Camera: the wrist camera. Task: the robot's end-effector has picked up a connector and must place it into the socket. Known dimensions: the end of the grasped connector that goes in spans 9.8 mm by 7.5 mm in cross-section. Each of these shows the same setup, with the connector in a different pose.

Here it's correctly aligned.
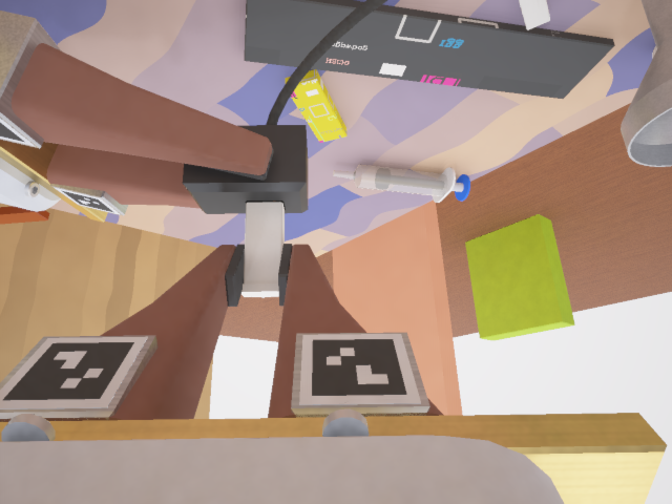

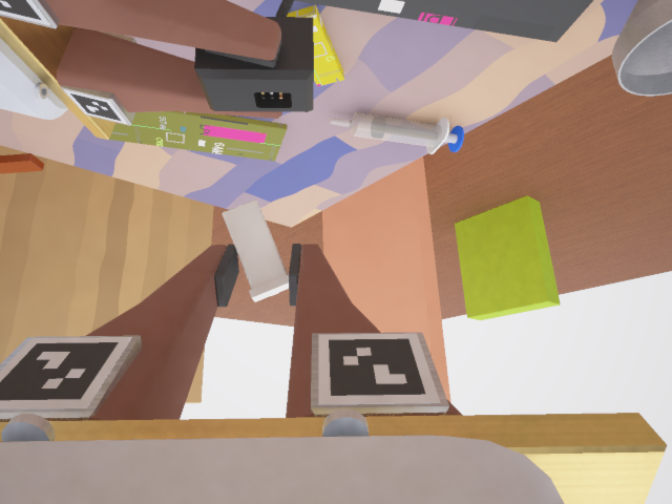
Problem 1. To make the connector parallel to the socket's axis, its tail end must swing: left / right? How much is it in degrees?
Left, 22°
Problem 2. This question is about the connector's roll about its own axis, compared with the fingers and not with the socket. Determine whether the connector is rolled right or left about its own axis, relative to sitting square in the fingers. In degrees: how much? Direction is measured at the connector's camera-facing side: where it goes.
Right, 2°
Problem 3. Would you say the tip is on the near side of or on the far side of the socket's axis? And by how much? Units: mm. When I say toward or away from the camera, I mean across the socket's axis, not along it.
Far side, 3.1 mm
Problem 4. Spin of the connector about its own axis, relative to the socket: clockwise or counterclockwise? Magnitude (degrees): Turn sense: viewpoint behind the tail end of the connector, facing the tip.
0°
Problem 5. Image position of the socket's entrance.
(273, 100)

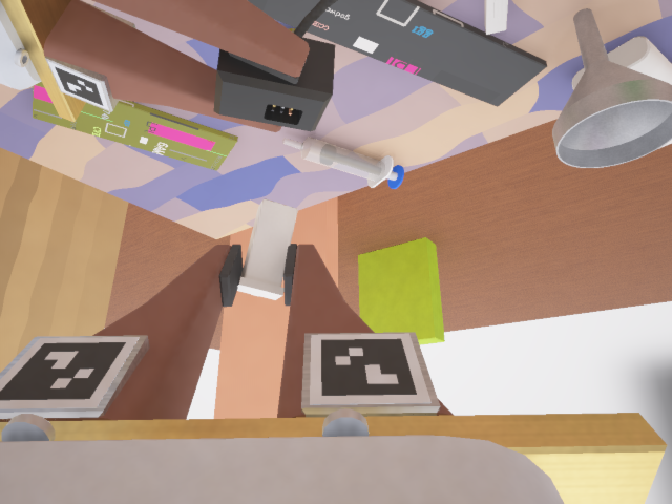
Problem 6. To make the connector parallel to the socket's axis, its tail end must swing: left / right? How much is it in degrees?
Right, 8°
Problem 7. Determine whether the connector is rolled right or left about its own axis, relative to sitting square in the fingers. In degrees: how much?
Right, 19°
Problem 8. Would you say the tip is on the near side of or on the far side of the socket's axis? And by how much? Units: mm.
Far side, 1.9 mm
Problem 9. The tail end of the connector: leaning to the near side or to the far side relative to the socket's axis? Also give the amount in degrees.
Near side, 1°
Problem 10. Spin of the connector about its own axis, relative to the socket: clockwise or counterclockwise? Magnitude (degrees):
Clockwise, 4°
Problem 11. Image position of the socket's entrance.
(283, 114)

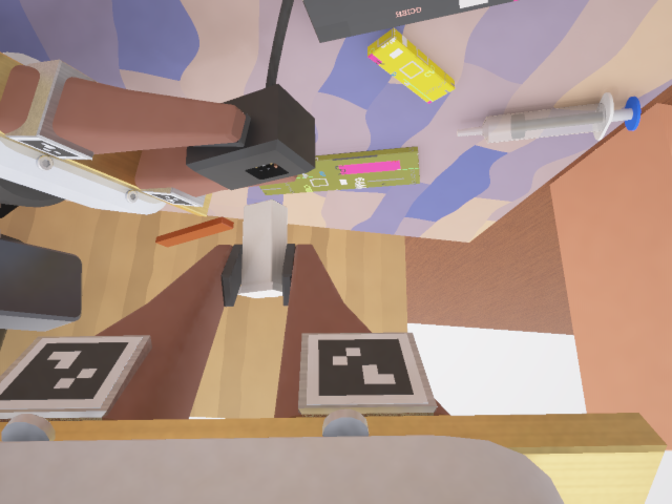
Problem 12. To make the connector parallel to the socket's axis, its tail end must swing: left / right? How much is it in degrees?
0°
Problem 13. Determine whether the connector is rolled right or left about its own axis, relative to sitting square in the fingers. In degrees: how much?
Left, 30°
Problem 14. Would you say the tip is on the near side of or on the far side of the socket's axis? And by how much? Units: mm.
Near side, 2.1 mm
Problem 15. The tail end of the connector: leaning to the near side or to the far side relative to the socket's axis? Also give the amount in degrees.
Near side, 1°
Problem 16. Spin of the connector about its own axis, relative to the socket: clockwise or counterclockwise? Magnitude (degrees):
Counterclockwise, 2°
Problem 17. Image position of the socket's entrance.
(267, 171)

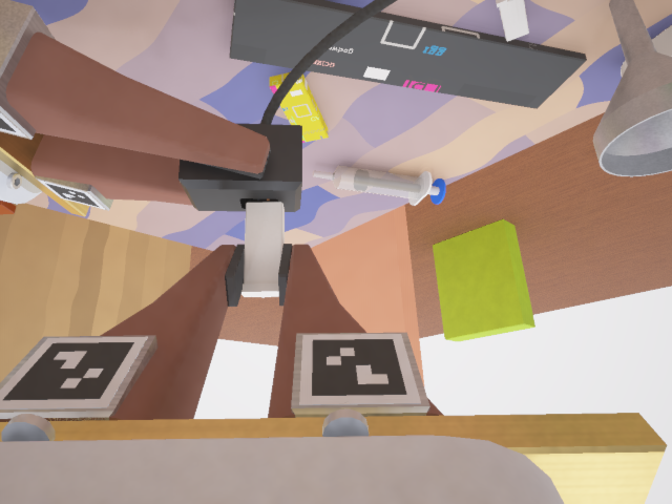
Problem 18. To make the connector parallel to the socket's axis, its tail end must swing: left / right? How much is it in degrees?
0°
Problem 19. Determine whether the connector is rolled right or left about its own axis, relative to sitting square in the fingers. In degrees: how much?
0°
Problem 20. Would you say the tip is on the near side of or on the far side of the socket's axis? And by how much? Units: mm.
Near side, 0.9 mm
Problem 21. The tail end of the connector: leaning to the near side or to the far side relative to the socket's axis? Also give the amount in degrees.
0°
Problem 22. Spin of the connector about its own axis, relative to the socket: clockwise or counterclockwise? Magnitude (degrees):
Counterclockwise, 4°
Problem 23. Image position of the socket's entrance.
(259, 204)
